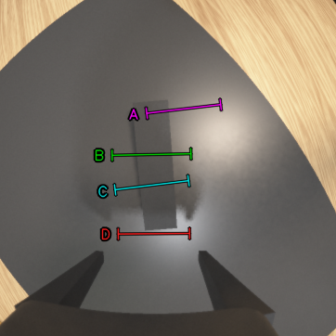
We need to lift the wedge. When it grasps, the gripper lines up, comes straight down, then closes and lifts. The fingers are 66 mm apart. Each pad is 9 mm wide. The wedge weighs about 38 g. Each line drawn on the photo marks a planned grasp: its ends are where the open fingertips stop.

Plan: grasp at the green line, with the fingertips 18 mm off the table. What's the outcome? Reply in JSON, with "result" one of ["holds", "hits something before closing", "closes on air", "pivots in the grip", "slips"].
{"result": "closes on air"}
